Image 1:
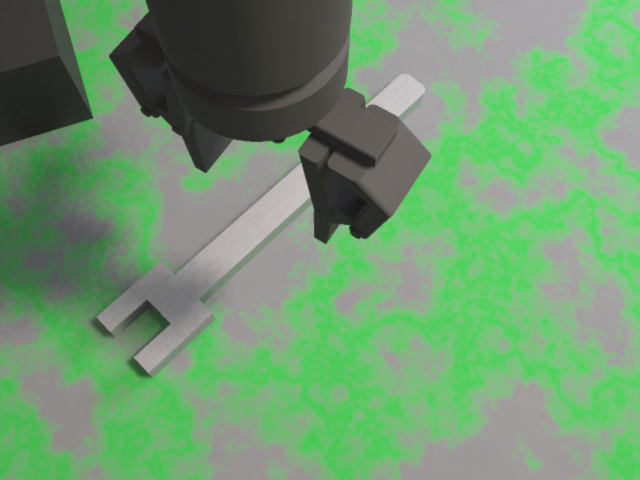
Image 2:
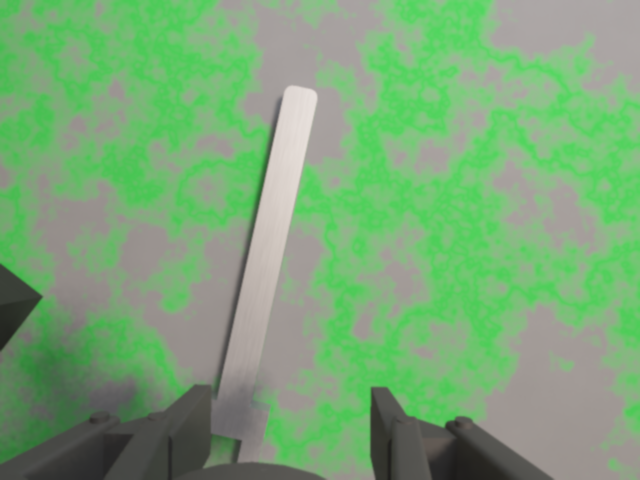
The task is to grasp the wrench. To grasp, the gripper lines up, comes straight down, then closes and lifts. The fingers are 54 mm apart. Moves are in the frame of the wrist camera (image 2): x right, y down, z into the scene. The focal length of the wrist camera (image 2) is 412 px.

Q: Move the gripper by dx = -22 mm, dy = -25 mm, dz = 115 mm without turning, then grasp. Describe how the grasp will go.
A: It's held firmly, and lifts cleanly.

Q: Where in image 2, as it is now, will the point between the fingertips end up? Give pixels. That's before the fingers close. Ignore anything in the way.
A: [268, 299]
